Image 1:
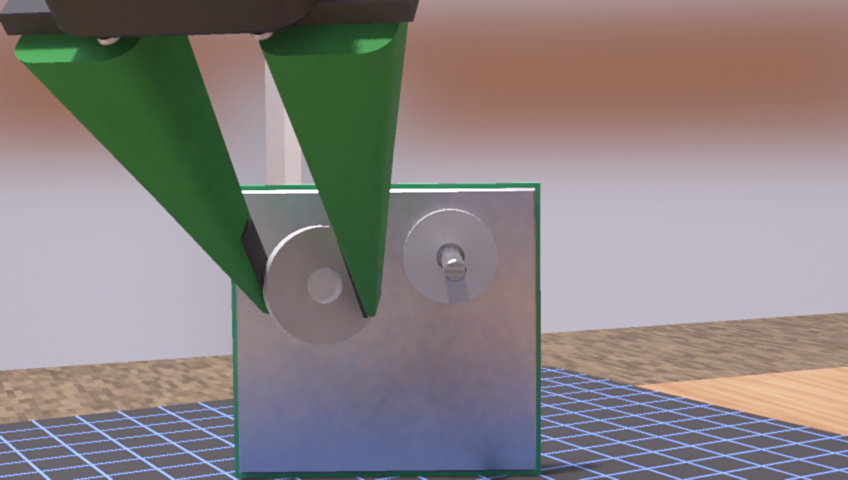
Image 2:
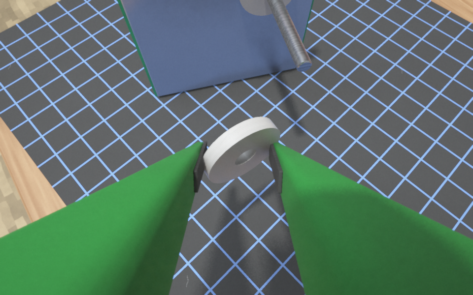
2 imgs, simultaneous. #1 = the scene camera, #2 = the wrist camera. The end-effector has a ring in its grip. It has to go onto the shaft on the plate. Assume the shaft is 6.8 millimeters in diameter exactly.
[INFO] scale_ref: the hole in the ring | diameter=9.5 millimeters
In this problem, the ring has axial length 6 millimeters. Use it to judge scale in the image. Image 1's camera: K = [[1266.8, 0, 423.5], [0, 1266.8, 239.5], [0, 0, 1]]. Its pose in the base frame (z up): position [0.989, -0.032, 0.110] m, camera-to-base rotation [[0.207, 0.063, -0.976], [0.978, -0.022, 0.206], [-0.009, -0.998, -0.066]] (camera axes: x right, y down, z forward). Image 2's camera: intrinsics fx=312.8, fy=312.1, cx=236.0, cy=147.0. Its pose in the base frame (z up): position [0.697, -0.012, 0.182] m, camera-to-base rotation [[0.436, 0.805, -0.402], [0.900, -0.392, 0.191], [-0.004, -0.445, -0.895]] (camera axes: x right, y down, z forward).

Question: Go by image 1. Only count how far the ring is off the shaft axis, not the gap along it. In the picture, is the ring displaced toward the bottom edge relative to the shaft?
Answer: Yes
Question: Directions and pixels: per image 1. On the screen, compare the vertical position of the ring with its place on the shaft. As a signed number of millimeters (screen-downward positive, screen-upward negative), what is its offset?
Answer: +1 mm
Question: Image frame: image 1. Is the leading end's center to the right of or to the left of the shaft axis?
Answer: Left
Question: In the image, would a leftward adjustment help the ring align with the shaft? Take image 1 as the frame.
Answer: No
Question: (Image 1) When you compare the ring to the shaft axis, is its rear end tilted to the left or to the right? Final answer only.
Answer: Right
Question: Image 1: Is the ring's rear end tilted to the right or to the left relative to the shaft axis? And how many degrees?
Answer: 17.9 deg right
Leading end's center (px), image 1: (319, 284)
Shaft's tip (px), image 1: (455, 271)
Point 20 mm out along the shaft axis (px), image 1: (457, 277)
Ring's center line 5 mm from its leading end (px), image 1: (324, 285)
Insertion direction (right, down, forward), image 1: [-0.01, -0.07, 1.00]
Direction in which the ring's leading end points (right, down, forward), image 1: [-0.31, -0.04, 0.95]
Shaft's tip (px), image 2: (304, 67)
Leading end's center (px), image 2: (237, 145)
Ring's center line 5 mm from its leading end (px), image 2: (244, 155)
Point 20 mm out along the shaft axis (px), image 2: (321, 104)
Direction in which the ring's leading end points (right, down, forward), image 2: [-0.53, -0.75, 0.39]
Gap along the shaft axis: 29 mm
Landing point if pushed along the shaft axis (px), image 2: (220, 85)
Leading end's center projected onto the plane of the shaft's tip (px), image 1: (327, 273)
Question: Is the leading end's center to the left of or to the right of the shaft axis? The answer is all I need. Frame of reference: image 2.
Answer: Left
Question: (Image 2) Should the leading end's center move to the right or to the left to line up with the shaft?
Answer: Right
